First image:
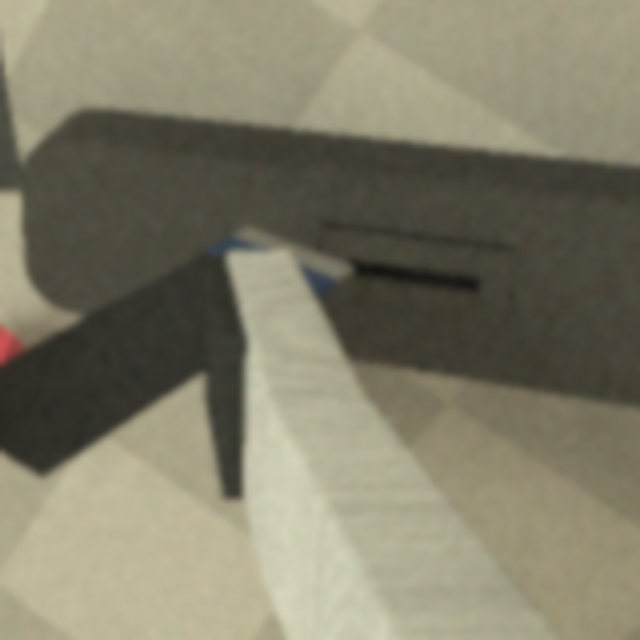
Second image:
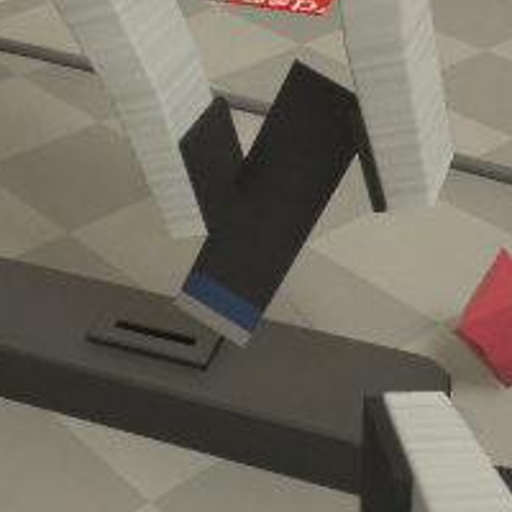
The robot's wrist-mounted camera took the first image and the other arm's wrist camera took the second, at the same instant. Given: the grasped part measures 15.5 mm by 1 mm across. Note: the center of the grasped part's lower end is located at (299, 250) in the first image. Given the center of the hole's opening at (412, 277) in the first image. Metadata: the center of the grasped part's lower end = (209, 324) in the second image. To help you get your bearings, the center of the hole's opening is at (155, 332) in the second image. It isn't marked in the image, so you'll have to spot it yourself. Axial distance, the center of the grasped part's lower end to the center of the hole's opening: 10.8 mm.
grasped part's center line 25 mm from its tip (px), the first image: (185, 317)
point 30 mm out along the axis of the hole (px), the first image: (389, 393)
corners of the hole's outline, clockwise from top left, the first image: (349, 260), (479, 278), (477, 294), (348, 275)
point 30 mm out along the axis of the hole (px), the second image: (153, 204)
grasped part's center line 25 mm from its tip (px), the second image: (259, 231)
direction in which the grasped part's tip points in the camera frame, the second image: [-0.31, 0.69, 0.66]
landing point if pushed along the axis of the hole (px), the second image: (208, 369)
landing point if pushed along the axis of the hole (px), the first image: (312, 216)

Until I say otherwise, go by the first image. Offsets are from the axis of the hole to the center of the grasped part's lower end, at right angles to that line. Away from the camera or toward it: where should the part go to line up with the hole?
Away from it

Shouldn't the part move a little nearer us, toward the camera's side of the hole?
No

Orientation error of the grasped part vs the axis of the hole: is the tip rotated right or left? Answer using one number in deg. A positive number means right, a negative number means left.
21

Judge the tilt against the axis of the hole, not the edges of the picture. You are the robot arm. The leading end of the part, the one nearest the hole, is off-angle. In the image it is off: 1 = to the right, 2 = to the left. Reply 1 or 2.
1

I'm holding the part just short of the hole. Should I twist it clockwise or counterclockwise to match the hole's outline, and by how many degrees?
Counterclockwise, 4 degrees.

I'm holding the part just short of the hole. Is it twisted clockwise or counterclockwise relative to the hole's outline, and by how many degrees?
Clockwise, 4 degrees.

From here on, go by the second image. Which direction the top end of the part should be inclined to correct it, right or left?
It should be inclined to the left.

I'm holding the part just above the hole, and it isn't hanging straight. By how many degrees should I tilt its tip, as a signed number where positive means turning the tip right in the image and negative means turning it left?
19°

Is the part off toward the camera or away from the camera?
toward the camera

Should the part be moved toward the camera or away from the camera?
away from the camera
